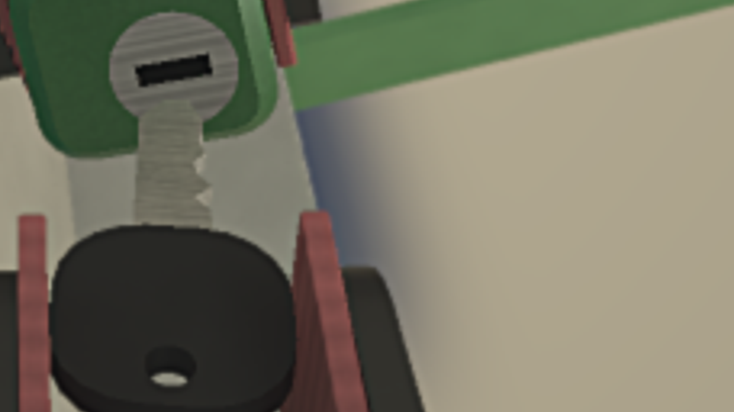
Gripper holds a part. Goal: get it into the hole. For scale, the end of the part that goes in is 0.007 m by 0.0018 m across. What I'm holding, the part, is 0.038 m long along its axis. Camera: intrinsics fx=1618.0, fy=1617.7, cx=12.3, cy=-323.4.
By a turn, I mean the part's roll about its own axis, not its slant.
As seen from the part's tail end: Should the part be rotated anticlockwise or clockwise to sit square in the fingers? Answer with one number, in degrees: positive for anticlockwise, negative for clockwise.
0

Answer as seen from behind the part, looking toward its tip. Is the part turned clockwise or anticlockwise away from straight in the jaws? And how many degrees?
0 degrees
